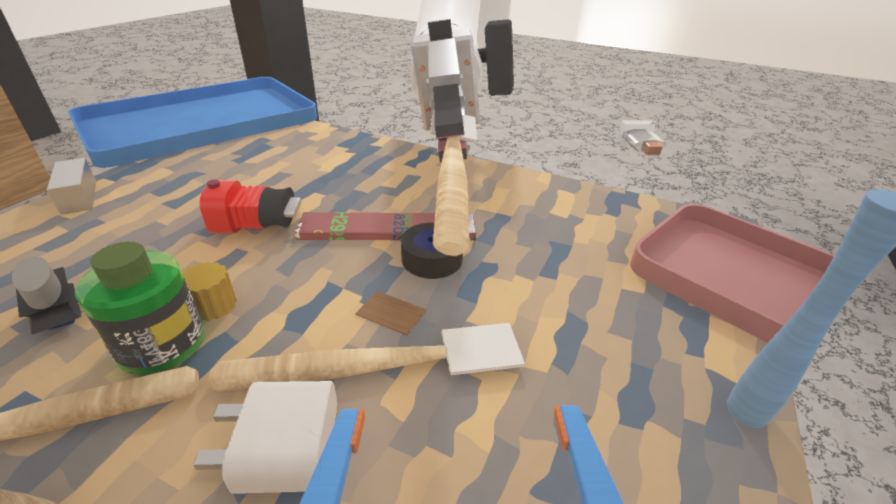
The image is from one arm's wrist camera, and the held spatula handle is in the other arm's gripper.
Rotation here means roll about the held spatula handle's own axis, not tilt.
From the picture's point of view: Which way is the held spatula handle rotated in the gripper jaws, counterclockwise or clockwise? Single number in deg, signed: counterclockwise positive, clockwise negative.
-19
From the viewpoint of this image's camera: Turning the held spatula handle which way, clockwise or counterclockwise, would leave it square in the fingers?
counterclockwise
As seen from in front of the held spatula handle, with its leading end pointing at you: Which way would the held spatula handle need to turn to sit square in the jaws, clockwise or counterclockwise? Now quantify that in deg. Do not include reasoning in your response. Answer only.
19° counterclockwise
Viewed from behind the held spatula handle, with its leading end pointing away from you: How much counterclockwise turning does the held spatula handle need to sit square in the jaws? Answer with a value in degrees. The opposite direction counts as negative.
-19
